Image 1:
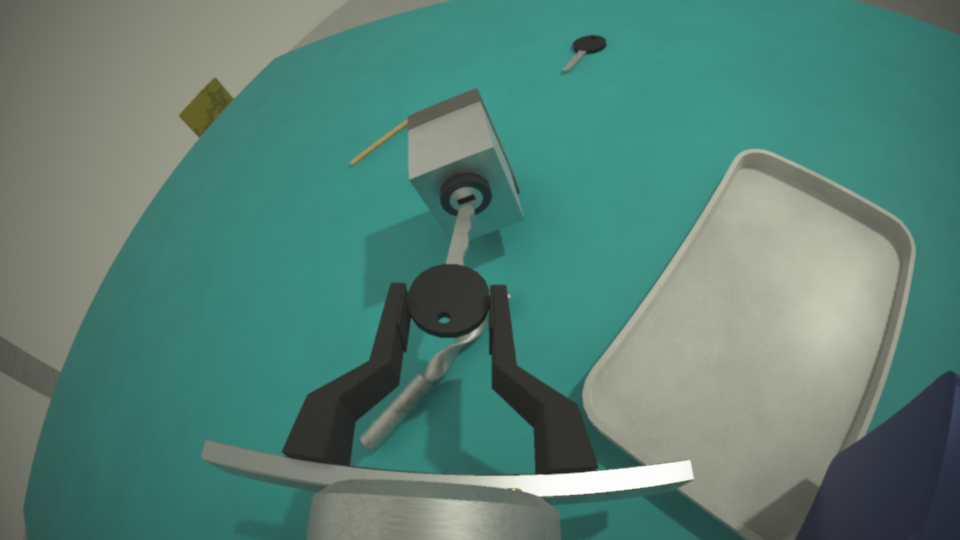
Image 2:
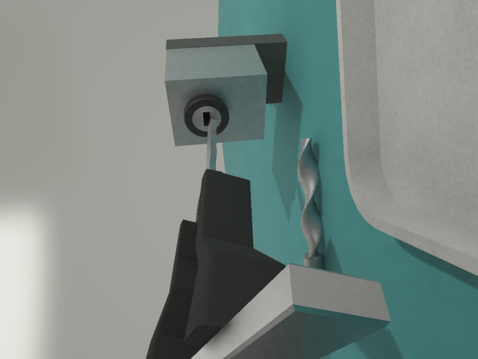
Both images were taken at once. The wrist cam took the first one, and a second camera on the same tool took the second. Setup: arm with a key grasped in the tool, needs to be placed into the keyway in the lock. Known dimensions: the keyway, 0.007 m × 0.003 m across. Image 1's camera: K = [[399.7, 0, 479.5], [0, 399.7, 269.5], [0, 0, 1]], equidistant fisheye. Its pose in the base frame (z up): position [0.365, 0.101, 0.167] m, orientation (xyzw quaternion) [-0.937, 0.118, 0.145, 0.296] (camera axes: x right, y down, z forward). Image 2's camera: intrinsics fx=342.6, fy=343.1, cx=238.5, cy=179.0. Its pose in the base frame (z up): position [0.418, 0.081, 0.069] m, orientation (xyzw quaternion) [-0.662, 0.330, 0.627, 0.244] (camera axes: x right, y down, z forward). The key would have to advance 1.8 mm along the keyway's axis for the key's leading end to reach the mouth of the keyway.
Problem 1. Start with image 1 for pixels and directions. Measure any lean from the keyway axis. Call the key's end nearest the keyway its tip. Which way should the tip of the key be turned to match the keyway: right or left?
Left

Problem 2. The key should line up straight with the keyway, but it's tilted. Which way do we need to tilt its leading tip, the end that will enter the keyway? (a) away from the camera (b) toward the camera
b

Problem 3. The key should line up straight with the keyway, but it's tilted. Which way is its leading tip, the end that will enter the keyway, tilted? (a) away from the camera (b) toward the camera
a

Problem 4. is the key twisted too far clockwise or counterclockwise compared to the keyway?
clockwise

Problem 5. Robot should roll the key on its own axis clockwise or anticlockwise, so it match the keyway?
anticlockwise

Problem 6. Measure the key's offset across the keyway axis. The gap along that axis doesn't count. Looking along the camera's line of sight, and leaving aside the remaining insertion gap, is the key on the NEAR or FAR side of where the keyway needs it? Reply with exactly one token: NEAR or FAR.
FAR

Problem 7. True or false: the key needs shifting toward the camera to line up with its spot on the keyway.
True

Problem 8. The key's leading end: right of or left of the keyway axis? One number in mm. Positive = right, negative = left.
0.5

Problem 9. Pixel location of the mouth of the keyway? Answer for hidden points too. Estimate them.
[466, 199]

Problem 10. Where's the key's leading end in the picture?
[469, 207]

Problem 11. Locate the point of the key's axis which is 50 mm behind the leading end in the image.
[443, 321]

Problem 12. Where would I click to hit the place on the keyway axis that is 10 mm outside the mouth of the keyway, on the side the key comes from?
[469, 218]

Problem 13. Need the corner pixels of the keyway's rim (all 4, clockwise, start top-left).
[456, 200], [473, 193], [476, 199], [459, 205]

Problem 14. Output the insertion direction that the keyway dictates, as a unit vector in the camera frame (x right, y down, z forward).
[-0.14, -0.80, 0.59]

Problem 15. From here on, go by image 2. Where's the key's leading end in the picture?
[212, 121]

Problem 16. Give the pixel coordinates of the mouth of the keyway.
[206, 119]

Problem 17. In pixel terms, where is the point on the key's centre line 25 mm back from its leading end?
[211, 168]

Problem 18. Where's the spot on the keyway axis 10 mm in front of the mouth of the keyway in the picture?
[208, 131]

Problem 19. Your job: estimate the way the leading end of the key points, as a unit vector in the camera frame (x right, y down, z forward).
[-0.02, -0.83, 0.56]

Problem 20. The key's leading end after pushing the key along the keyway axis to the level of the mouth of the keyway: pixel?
[212, 118]

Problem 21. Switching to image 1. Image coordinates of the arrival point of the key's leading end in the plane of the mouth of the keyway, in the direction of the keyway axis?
[468, 203]
